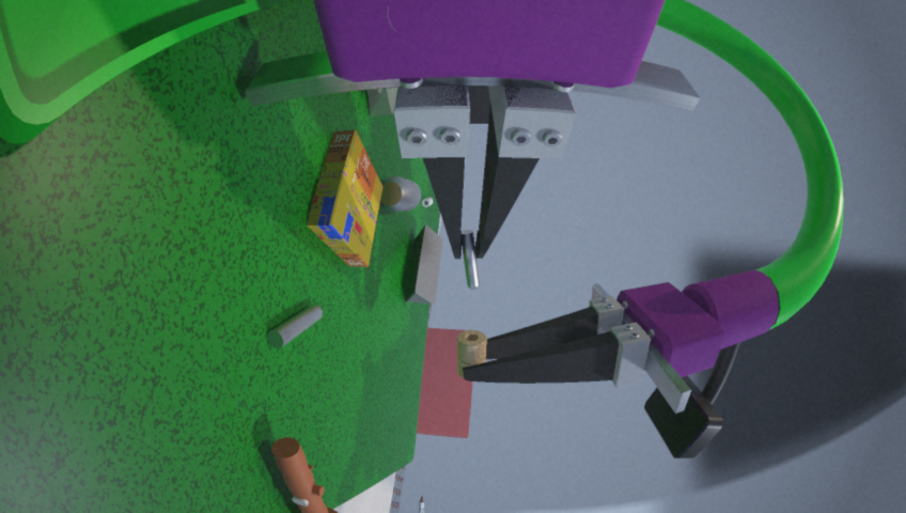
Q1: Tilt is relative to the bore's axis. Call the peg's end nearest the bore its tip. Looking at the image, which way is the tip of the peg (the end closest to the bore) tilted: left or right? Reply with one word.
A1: right
